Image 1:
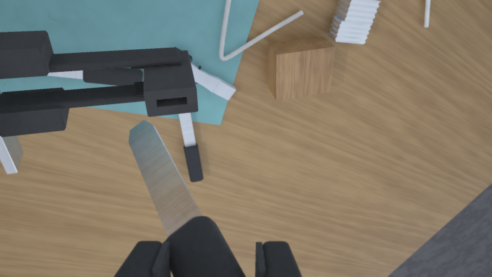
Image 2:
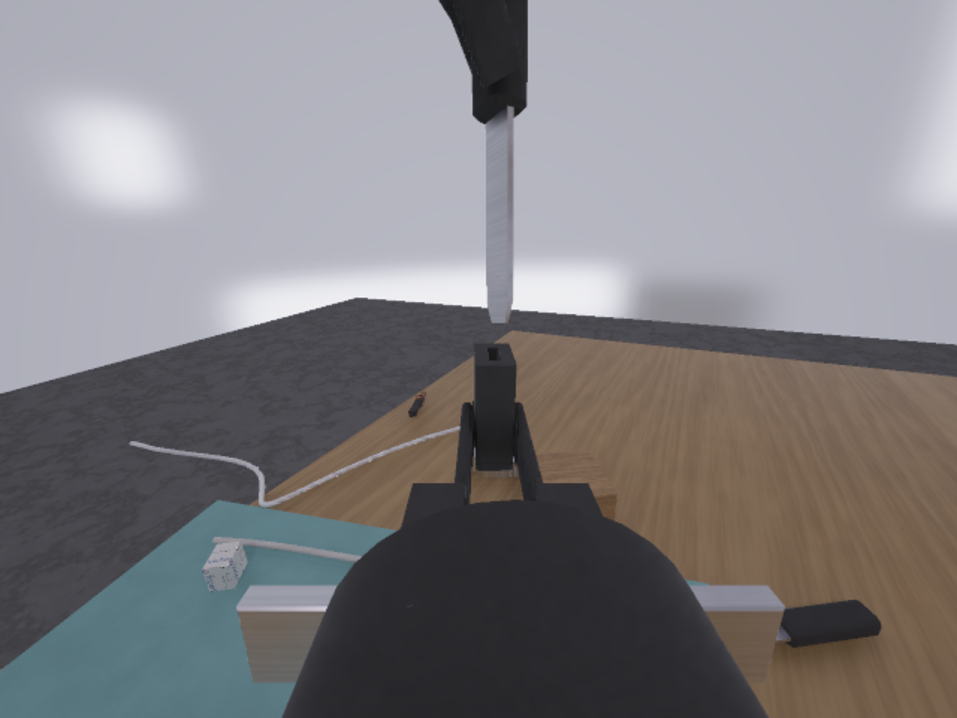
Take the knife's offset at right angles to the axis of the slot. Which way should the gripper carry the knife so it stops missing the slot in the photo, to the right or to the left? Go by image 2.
It should carry it to the left.
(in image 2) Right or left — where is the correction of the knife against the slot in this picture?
Left
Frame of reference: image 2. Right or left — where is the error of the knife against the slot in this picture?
Right
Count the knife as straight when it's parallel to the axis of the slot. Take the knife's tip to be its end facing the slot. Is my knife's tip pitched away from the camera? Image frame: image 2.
No.
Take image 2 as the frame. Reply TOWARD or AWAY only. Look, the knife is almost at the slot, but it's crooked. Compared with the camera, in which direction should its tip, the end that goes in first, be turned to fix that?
AWAY
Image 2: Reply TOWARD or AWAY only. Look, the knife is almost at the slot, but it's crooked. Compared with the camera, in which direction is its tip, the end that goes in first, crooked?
TOWARD
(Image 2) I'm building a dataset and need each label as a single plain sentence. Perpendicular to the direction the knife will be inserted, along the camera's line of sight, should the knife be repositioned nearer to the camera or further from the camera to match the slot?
It should be repositioned further from the camera.
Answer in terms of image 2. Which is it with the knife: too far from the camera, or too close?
Too close to the camera, 17 mm.
